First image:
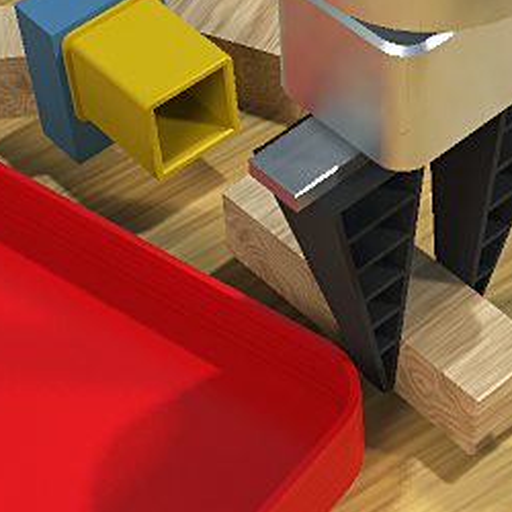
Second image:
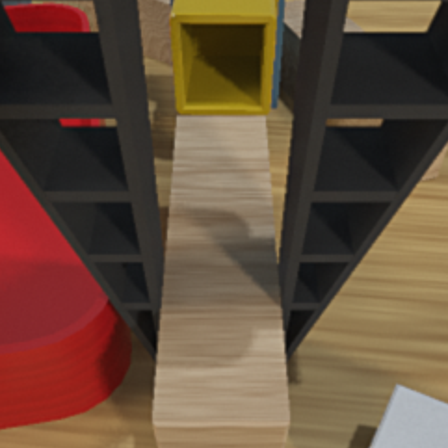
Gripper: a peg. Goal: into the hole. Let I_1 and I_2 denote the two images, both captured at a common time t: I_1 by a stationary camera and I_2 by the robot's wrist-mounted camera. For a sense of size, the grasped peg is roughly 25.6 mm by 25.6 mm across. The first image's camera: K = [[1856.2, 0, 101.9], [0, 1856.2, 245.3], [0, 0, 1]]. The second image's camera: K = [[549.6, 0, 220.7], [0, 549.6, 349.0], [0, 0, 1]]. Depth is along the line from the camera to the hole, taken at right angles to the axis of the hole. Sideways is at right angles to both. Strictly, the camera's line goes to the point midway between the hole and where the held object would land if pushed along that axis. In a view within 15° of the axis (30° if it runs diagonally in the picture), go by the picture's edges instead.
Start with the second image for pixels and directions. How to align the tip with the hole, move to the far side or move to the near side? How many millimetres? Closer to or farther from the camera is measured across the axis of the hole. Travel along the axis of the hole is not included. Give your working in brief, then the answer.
The second image: tip at (221, 153), hole at (222, 68)
The first image: tip at (255, 197), hole at (194, 120)
Let g be the gap along the axis, d the offset away from the second image's camera, and s the offset to the right in the second image
s ≈ 1.7 mm
In the second image it looks 23.2 mm out along the axis: 0.43 g + 0.9 d - 0.01 s = 23.2
In the first image it looks 28.3 mm out along the axis: 0.79 g + 0.51 d + 0.34 s = 28.3
Solving: g = 26.7 mm, d = 13.1 mm
Answer: 13.1 mm to the near side
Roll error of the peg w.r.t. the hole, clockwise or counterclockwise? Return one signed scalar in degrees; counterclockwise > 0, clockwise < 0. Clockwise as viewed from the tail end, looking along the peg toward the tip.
-1
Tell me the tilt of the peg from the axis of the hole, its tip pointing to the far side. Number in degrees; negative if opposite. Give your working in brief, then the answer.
If it were straight, the peg would be seen about 33° from end-on
It's seen about 35° from end-on
Its tail end leans 35 - 33 = 2° to the far side, so its tip points to the near side
Answer: -2
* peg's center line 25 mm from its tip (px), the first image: (313, 244)
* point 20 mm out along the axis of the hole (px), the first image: (236, 155)
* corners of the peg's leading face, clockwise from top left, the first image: (222, 191), (284, 148), (287, 202), (227, 245)
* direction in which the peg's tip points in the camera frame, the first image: [-0.62, -0.55, 0.56]
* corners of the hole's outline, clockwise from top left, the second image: (179, 24), (265, 25), (261, 108), (184, 107)
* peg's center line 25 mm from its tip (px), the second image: (221, 207)
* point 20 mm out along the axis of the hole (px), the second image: (219, 100)
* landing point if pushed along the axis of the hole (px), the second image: (224, 108)
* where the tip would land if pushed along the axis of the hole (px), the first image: (200, 150)
